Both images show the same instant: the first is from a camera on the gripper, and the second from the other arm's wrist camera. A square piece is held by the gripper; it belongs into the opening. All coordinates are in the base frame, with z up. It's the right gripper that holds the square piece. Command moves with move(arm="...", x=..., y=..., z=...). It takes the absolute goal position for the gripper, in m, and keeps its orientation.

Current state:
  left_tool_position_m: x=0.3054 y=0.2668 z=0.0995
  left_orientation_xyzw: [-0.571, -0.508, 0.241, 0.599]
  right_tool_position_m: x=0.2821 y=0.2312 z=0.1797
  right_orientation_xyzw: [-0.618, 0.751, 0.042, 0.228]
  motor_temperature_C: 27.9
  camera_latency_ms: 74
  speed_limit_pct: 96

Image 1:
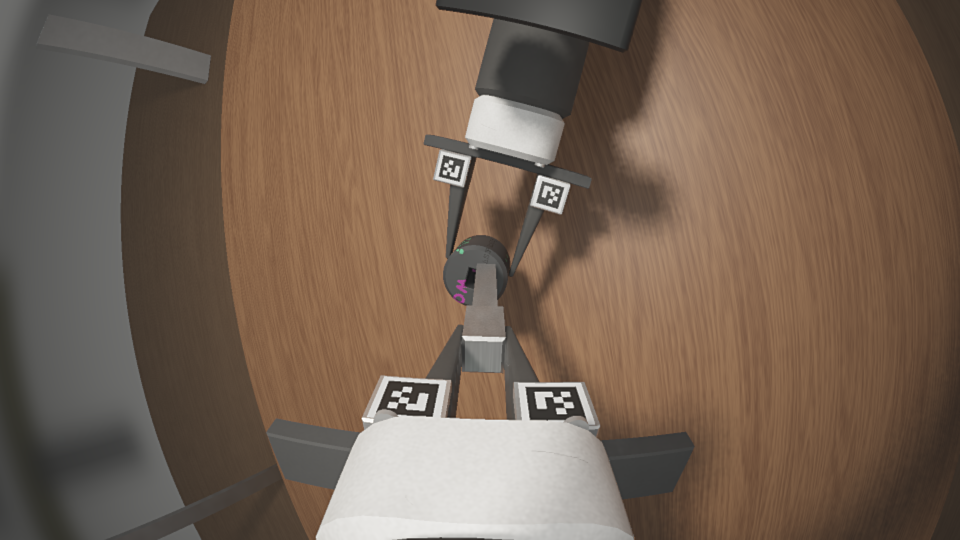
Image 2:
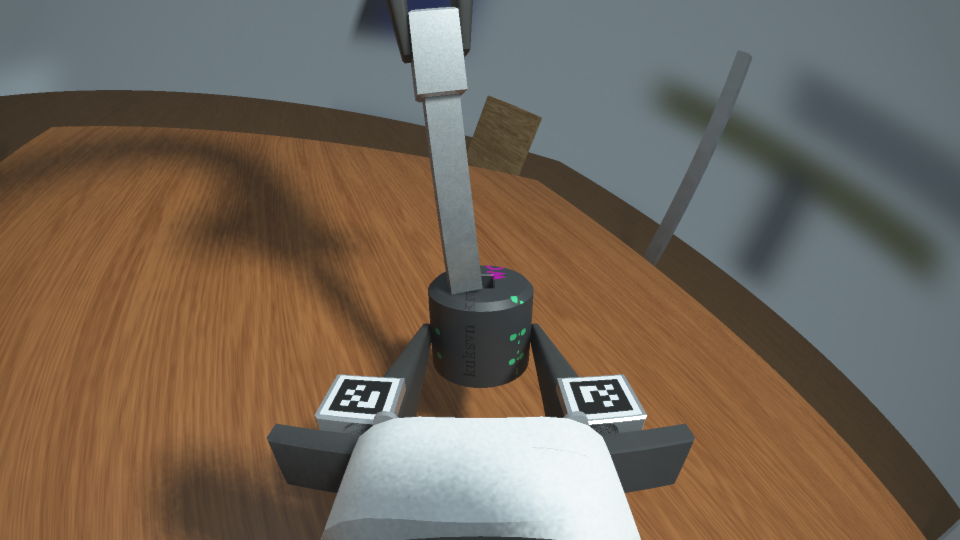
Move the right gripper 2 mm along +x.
move(arm="right", x=0.2841, y=0.2312, z=0.1797)
